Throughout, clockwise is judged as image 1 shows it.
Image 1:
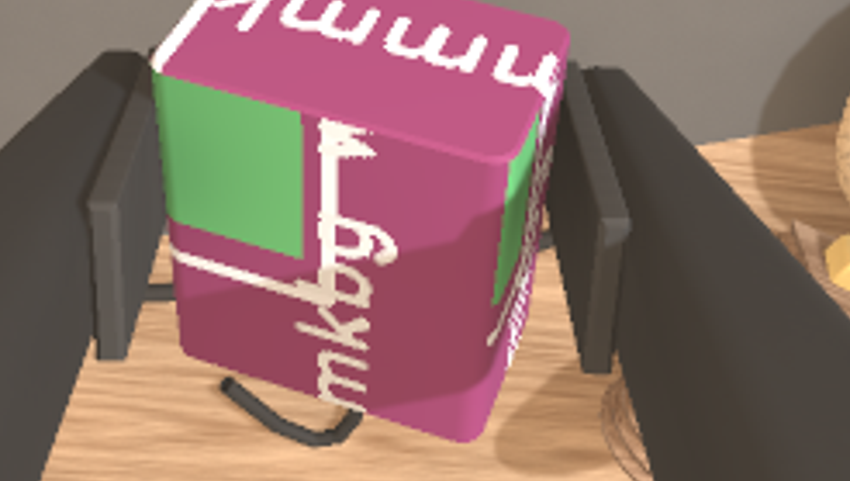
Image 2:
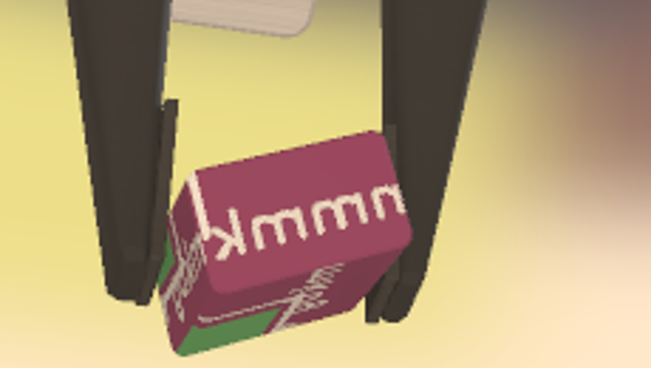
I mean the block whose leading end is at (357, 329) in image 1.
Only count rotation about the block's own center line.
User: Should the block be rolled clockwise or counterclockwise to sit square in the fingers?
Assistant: counterclockwise
